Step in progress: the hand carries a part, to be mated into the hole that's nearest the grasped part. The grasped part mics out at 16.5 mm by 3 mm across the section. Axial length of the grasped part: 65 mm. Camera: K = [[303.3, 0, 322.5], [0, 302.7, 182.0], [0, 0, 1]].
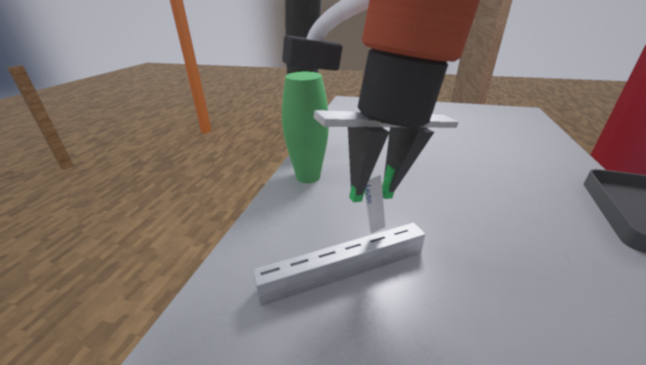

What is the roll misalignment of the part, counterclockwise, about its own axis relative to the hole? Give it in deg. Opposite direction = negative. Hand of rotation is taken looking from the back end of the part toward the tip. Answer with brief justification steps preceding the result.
Across its tip, its midline runs from x=370, y=233 to x=384, y=226
Matched to the hole, that would run from x=370, y=232 to x=384, y=226
So it's rolled about 2° counterclockwise
=> 2
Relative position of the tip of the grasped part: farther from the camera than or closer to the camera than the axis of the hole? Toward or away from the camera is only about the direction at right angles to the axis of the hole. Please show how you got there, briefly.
Tip at x=377, y=229, hole at x=377, y=239
Gap along the axis ≈ 6.8 mm
Pushed straight in, it lands at x=377, y=234
Its miss has a component of 4.3 px farther from the camera
Scale that way ≈ 0.66 px/mm
Offset = 4.3 / 0.66 = 6.5 mm
=> Farther
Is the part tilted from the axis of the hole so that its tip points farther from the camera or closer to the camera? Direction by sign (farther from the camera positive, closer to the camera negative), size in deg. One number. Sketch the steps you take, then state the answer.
If it were straight, the part would be seen about 50° from end-on
It's seen about 45° from end-on
Its back end leans 50 - 45 = 5° closer to the camera, so its tip points farther from the camera
=> 5
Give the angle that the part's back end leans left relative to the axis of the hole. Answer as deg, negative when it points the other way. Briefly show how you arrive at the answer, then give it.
Tip at x=377, y=229
50 mm back along its center line: x=373, y=190
If it were straight, that would be at x=382, y=188
The difference has a component of 8.3 px left
At about 1.11 px/mm, that's 8.3 / 1.11 = 7.5 mm
Its back end leans asin(7.5 / 50) = 9° that way, so its tip points right
=> 9
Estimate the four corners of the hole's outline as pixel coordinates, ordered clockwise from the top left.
x=369, y=240, x=384, y=235, x=386, y=238, x=371, y=242
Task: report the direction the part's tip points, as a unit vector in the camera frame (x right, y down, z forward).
[0.18, 0.80, 0.57]
